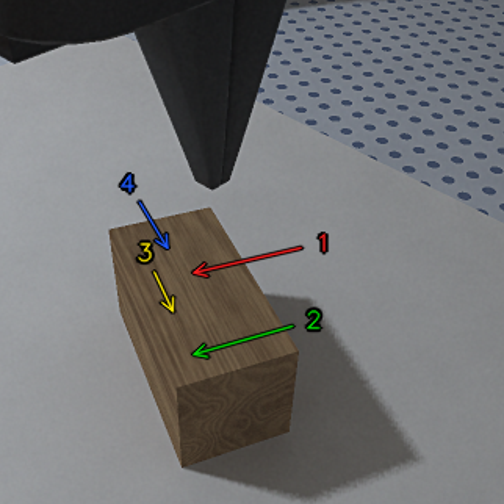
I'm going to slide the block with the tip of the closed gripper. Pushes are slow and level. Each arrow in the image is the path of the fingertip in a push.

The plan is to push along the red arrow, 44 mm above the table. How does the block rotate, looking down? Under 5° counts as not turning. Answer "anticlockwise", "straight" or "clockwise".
anticlockwise
